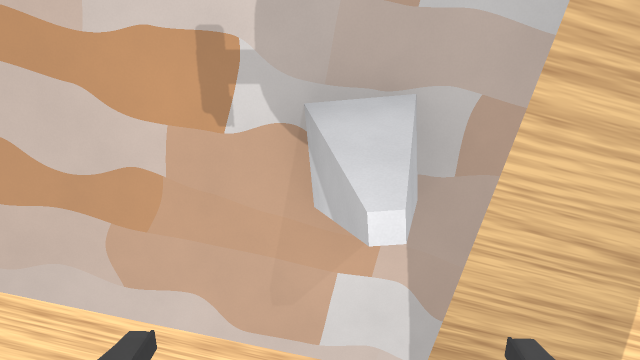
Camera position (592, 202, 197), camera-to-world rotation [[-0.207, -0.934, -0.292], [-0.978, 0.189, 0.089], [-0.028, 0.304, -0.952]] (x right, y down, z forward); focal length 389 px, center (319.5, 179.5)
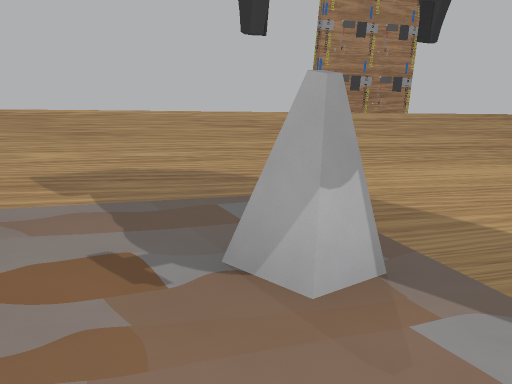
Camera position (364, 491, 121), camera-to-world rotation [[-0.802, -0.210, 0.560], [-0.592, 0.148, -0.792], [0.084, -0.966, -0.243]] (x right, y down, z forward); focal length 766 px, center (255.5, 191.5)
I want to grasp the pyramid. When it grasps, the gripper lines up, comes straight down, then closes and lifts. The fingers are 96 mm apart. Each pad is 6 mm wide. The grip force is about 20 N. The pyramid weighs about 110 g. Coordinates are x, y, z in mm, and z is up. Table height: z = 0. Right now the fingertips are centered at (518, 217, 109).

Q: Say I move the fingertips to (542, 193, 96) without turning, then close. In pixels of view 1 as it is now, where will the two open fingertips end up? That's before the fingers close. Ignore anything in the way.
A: (227, 229) and (568, 233)

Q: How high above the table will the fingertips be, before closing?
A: 96 mm

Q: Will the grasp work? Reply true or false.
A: false
